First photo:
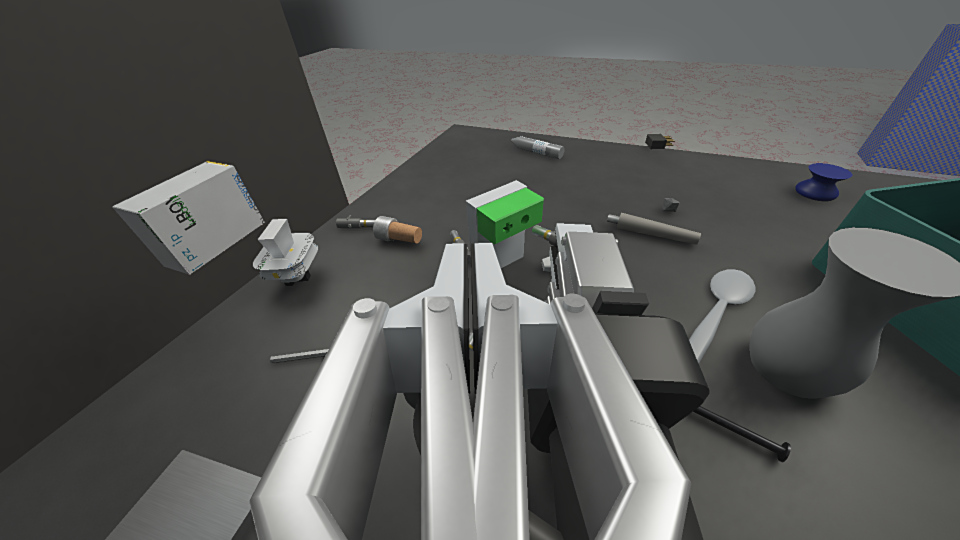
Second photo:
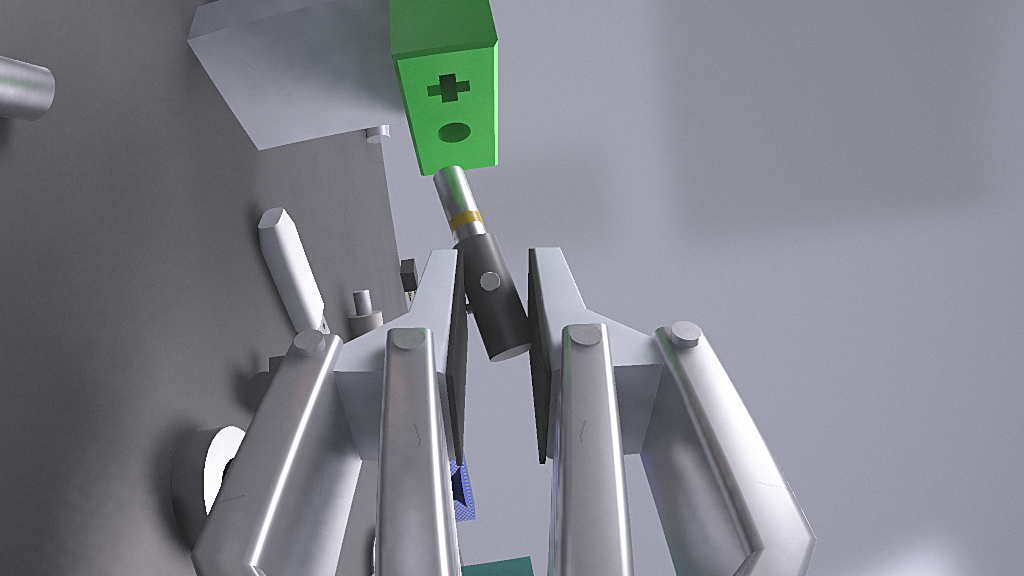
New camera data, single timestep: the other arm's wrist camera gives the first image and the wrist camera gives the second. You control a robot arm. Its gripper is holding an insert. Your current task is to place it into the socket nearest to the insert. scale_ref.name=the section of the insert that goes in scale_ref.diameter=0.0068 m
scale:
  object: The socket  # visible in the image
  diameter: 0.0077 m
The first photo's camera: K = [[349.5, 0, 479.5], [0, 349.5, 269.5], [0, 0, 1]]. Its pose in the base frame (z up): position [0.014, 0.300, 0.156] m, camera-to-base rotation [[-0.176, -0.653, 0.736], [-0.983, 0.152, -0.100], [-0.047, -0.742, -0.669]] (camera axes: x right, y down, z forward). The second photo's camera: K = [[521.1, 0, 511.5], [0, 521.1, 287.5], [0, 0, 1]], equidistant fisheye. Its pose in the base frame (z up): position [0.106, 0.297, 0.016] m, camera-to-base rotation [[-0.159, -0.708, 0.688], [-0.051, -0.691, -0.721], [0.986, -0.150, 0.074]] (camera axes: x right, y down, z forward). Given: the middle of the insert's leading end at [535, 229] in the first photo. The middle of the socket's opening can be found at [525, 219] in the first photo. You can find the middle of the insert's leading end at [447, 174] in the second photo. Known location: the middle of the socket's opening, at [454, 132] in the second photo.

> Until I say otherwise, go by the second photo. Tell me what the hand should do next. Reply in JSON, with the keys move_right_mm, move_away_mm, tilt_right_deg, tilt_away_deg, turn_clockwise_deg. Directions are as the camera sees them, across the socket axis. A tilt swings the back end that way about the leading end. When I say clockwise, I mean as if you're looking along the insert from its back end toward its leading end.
{"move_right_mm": 2.7, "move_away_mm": 0.0, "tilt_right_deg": -11, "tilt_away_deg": -1, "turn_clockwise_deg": 0}
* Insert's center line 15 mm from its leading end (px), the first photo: [550, 236]
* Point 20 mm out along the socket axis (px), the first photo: [544, 232]
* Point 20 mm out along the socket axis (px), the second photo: [465, 209]
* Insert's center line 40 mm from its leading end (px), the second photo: [511, 346]
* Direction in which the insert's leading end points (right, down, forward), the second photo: [-0.35, -0.89, 0.29]
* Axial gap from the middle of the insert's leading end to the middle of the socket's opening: 11 mm
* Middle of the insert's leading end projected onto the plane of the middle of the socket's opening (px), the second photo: [442, 134]
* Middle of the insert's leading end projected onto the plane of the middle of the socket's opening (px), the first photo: [524, 222]

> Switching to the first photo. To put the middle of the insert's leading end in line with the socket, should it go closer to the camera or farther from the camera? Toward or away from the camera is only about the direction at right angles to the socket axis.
Closer
